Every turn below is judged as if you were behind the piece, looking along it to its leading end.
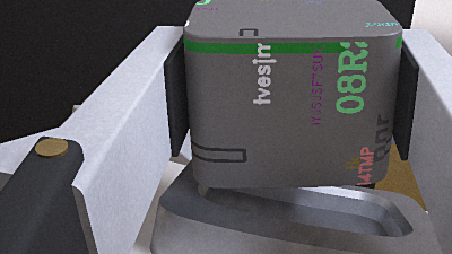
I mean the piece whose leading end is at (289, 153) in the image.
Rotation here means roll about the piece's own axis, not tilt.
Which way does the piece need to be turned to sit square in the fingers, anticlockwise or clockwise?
Clockwise
